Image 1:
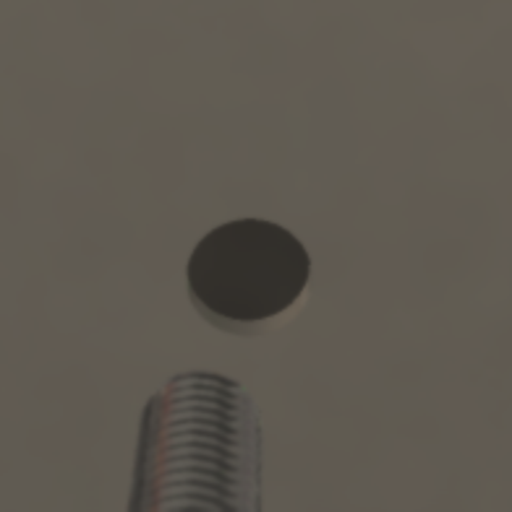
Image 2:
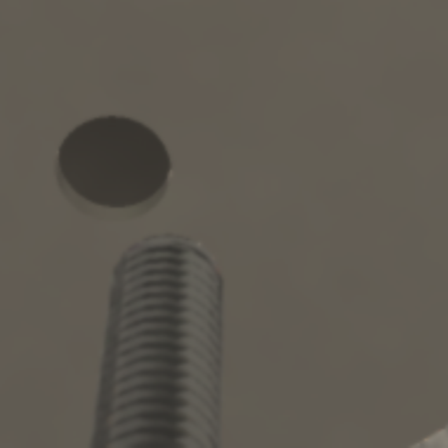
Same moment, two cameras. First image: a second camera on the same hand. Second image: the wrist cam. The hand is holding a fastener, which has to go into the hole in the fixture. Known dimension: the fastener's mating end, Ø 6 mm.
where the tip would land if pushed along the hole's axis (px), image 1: (200,331)

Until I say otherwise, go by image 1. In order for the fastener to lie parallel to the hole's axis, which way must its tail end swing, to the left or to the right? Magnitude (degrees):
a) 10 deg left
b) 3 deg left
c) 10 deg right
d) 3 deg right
d
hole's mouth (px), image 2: (113,169)
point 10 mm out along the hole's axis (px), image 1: (256,379)
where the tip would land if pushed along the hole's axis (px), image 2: (175,197)

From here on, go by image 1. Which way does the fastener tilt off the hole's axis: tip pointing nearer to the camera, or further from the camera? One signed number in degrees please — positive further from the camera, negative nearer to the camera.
0
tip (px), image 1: (201,423)
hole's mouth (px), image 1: (249,277)
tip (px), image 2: (167,281)

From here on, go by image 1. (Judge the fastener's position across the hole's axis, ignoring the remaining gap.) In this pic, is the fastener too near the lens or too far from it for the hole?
Too far

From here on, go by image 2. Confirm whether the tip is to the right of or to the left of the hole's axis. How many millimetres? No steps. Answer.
3.8 mm right

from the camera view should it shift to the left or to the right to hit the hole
to the left
